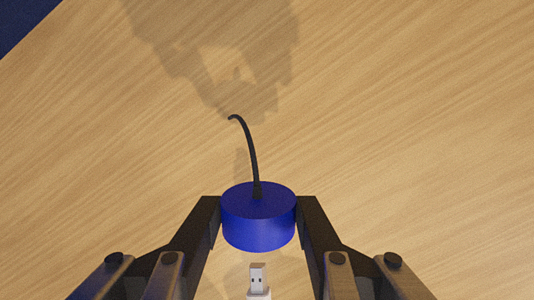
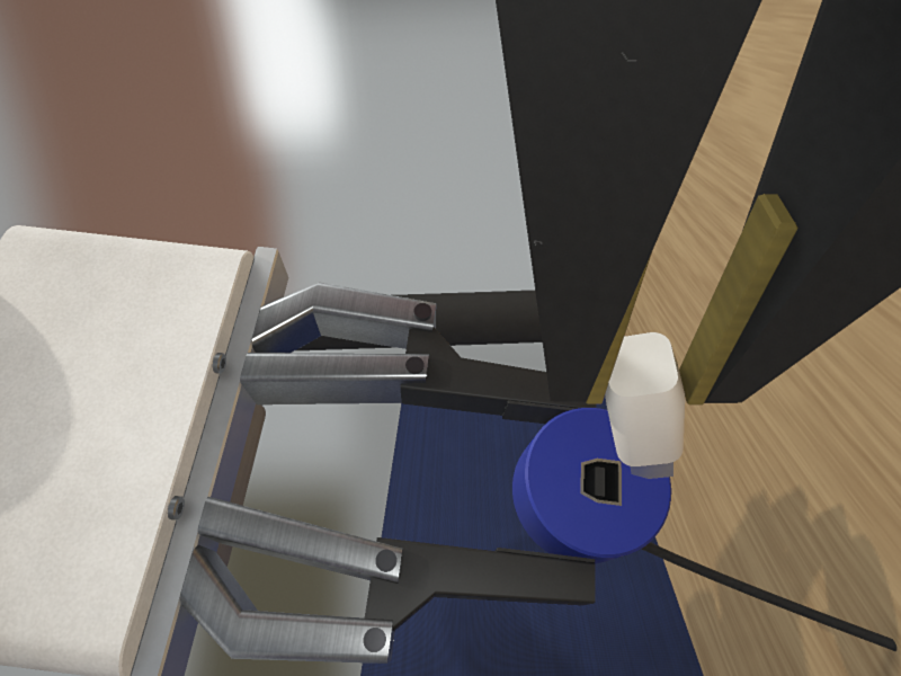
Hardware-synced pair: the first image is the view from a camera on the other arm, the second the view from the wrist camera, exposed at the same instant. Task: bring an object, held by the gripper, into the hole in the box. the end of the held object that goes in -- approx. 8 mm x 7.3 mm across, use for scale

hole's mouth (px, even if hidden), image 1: (257, 227)
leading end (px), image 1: (257, 265)
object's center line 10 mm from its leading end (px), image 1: (258, 285)
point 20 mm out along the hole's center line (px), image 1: (258, 262)
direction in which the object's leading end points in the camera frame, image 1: [-0.06, -0.99, 0.09]
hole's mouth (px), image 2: (601, 480)
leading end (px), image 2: (649, 458)
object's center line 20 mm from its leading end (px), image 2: (645, 416)
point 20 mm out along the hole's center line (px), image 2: (633, 458)
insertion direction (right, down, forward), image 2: [-0.09, 0.43, 0.90]
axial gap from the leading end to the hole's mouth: 23 mm
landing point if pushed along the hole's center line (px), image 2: (608, 484)
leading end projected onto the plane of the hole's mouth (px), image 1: (256, 225)

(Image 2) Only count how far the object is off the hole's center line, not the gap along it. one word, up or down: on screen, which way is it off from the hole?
down

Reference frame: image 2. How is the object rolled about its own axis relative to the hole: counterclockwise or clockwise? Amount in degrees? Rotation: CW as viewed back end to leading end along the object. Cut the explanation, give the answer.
7 degrees counterclockwise

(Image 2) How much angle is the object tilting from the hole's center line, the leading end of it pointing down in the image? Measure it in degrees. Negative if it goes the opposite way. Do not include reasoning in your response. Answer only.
+6

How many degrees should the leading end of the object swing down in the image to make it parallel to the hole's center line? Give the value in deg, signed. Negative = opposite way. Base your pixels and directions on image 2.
-6

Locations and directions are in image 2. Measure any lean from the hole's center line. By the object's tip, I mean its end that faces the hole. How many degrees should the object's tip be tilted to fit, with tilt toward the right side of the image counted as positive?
-22°
